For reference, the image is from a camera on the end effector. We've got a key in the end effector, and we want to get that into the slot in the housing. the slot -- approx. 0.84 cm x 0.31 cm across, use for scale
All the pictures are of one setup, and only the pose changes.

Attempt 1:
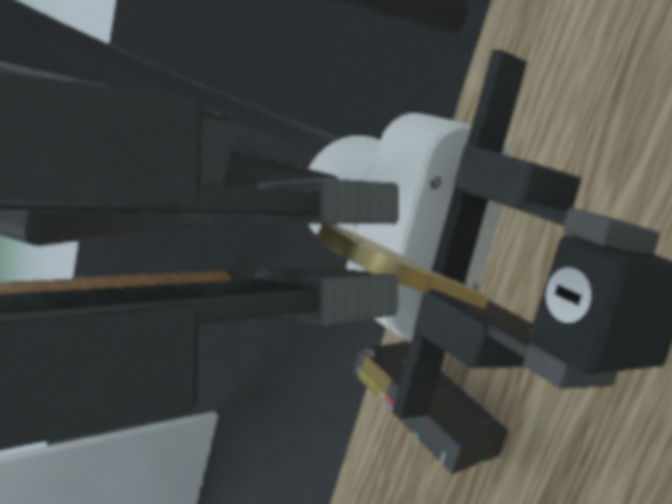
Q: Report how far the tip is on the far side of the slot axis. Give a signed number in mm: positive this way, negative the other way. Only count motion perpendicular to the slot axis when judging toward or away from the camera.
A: +3.8

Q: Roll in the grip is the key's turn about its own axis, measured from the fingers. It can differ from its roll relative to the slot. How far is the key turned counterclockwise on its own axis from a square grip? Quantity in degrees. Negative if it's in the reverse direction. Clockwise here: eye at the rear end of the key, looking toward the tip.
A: -18

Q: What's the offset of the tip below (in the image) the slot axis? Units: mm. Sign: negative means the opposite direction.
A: +2.3

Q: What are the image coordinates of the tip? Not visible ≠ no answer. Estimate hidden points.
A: [483, 300]

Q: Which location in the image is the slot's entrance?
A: [568, 294]

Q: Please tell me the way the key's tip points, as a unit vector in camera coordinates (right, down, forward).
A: [0.58, 0.34, 0.74]

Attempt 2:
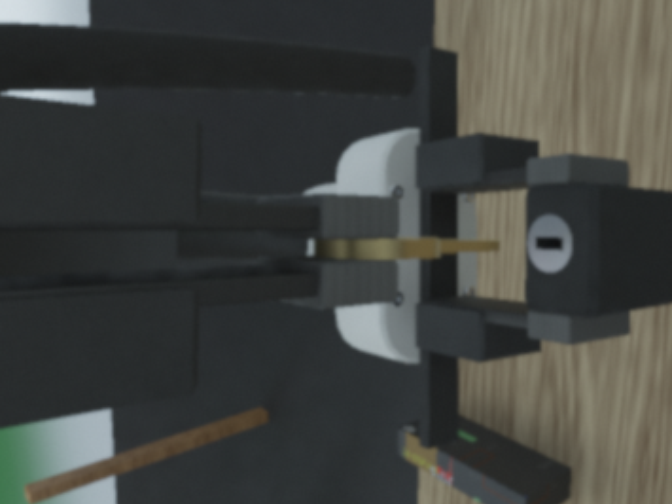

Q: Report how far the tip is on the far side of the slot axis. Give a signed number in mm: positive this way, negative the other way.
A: +4.3

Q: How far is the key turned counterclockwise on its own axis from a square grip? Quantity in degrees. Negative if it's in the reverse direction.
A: 0

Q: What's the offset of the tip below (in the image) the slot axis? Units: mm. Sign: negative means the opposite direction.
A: 0.0

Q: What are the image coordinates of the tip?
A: [495, 245]

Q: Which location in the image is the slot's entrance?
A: [549, 243]

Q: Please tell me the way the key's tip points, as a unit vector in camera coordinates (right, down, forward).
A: [0.66, 0.03, 0.75]

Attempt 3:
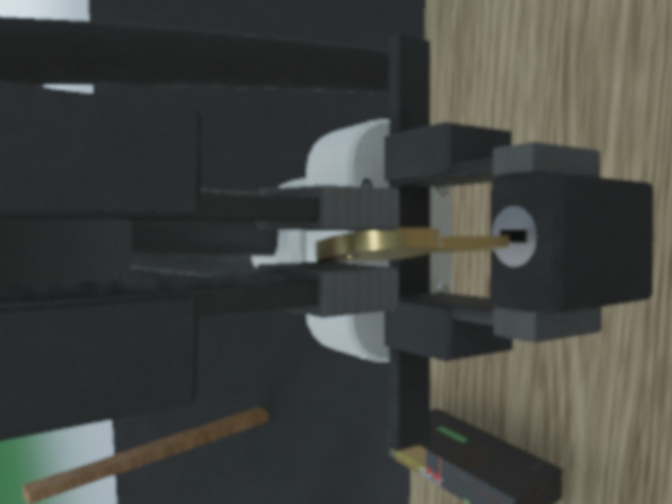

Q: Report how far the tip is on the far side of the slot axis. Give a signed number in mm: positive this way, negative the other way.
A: -0.2

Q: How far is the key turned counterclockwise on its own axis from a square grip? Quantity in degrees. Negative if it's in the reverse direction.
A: +10

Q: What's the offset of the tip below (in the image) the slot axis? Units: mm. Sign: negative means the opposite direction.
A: +1.7

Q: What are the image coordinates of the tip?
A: [505, 243]

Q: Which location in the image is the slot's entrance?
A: [513, 236]

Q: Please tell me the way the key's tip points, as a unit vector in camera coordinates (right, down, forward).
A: [0.72, 0.02, 0.69]

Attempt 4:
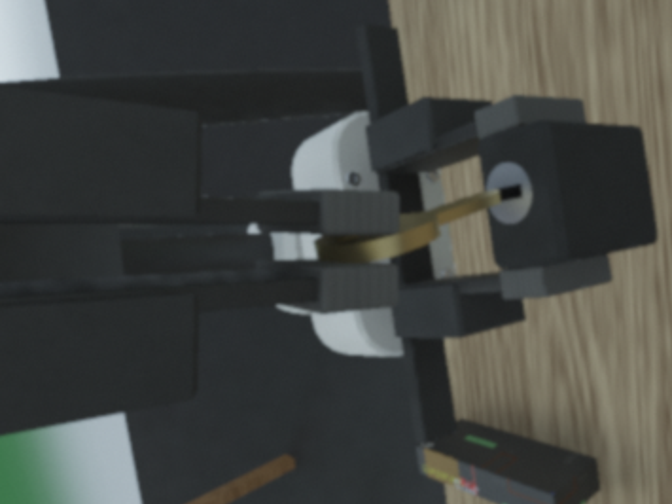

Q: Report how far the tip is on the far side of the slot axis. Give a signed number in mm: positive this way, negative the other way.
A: +3.0

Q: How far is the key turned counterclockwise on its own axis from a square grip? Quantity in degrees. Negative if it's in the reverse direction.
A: 0

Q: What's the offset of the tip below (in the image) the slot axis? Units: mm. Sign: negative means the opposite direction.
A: +0.2

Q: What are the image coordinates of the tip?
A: [495, 195]

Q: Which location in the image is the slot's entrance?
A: [508, 193]

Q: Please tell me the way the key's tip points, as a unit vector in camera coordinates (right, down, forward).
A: [0.66, -0.25, 0.71]

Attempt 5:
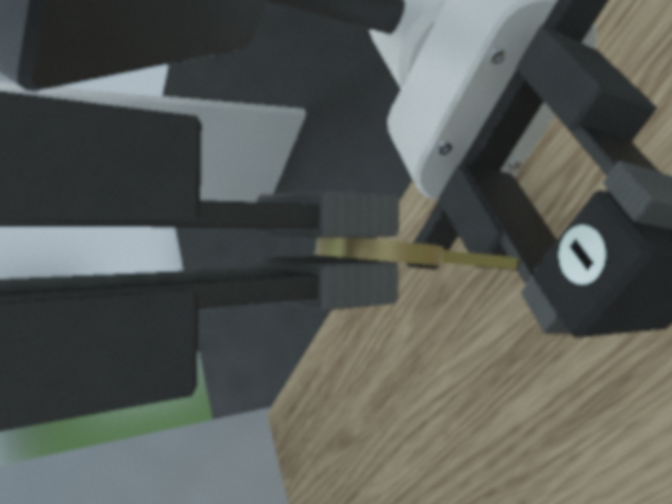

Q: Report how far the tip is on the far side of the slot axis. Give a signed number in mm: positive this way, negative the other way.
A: +2.8

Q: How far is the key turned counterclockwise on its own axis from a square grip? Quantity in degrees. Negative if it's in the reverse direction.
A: 0

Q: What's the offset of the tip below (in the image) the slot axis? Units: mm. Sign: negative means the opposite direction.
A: +2.6

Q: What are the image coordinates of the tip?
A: [515, 263]

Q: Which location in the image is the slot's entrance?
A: [581, 254]

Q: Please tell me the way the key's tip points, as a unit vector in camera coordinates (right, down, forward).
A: [0.78, 0.12, 0.62]

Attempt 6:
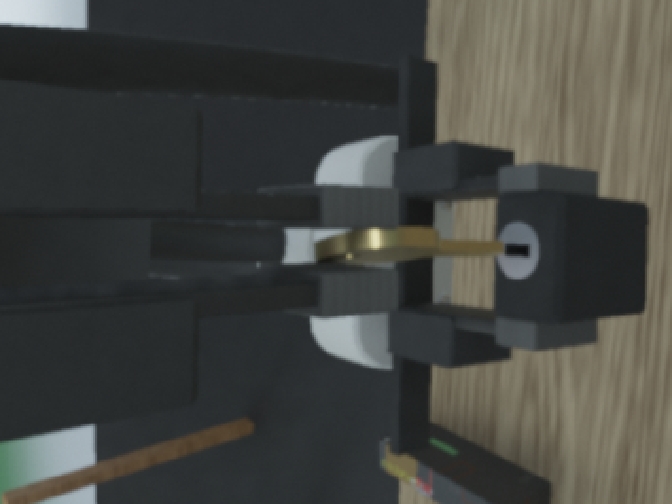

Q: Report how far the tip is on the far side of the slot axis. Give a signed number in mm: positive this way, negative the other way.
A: -3.7

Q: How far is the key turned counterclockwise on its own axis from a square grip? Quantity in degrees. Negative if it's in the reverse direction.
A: +12

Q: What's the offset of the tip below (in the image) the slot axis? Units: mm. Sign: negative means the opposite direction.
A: -0.1

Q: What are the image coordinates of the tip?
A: [499, 249]

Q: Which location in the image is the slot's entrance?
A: [517, 250]

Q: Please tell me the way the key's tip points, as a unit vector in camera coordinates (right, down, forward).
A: [0.69, 0.05, 0.73]

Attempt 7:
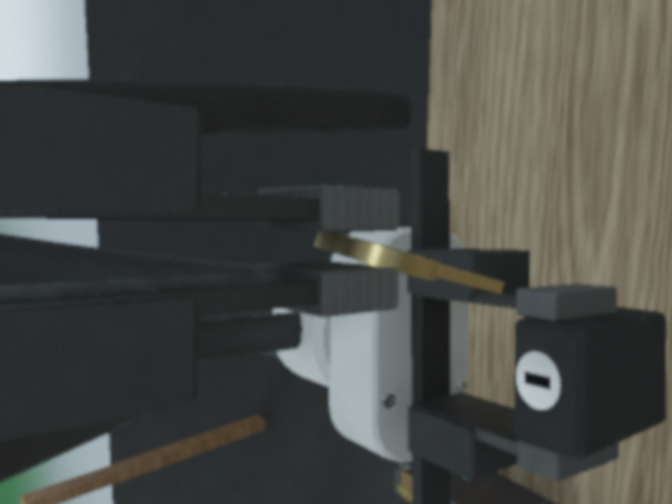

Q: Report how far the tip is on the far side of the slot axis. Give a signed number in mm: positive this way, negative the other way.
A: -7.8

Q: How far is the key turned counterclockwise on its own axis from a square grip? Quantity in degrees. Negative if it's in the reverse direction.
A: -8

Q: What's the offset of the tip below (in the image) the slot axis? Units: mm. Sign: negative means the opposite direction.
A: -22.6

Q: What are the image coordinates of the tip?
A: [499, 286]

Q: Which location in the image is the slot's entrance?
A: [537, 380]

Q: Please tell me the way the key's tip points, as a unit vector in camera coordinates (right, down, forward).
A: [0.68, 0.26, 0.68]
